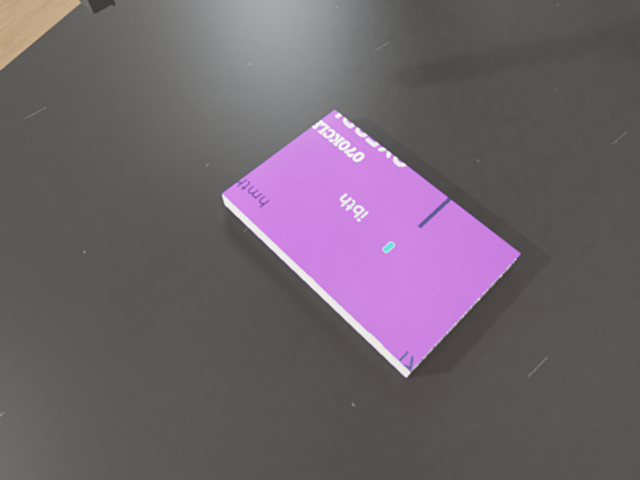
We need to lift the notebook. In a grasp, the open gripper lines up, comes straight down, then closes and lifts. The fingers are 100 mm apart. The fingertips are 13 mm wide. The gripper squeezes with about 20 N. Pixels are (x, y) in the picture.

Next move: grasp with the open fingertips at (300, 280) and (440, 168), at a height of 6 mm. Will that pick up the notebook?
Yes
